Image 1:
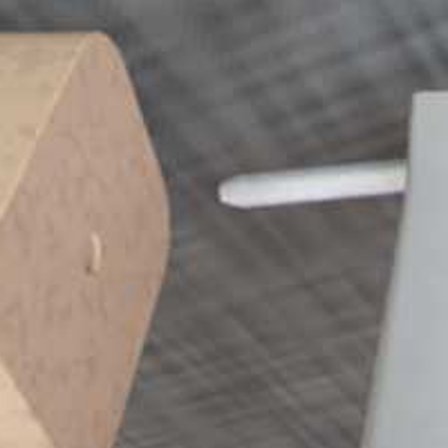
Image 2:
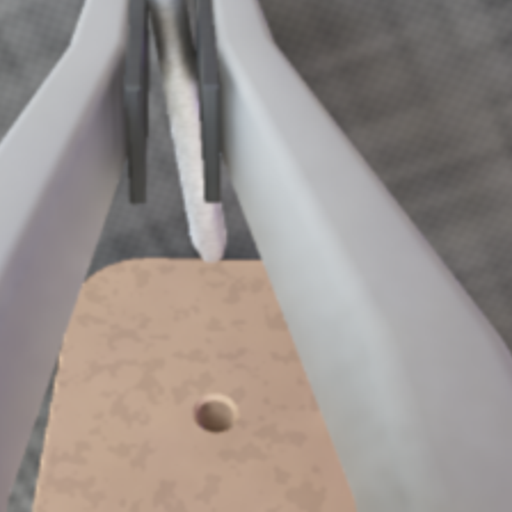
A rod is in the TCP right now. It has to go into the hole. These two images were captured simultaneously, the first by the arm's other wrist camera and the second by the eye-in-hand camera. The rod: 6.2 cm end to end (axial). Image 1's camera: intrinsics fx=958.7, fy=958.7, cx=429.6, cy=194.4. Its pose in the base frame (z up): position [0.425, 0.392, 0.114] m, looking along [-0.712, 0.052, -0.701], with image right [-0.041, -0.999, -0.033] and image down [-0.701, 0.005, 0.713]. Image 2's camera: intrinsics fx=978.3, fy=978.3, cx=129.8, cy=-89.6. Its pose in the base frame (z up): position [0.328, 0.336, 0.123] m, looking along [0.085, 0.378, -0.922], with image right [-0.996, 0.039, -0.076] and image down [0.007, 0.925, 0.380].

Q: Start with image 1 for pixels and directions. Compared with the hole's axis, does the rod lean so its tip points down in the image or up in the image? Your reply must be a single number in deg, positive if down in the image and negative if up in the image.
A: 5
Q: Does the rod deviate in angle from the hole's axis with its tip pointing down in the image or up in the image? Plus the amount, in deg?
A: down, 5 degrees
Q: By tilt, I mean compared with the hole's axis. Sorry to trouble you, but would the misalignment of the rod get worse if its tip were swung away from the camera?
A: Yes
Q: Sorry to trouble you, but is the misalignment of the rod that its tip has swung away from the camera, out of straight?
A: Yes
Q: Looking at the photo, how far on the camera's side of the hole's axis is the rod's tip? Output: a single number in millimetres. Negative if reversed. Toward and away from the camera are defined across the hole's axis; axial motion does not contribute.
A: -7.4
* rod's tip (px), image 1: (223, 192)
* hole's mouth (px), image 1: (91, 253)
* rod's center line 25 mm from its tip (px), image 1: (395, 176)
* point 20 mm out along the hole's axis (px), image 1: (237, 253)
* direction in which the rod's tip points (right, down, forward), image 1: [-0.98, 0.09, 0.15]
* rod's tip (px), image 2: (212, 254)
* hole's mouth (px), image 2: (215, 413)
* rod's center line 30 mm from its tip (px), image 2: (177, 63)
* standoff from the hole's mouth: 16.1 mm
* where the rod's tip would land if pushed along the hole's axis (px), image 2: (213, 345)
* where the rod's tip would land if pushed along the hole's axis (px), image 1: (113, 193)
